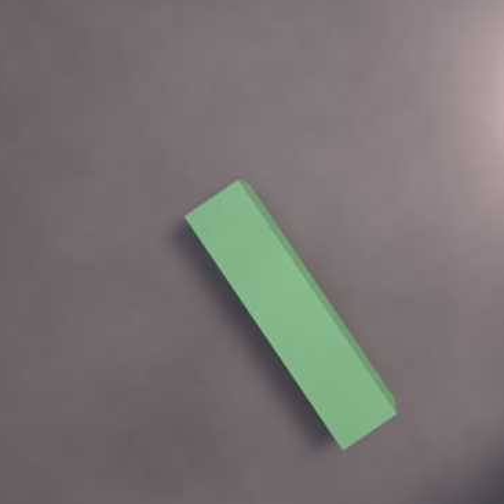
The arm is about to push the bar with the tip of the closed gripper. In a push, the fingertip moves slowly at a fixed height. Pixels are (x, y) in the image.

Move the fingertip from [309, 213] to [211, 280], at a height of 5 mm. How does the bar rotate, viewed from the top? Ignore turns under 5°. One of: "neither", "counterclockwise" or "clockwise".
counterclockwise
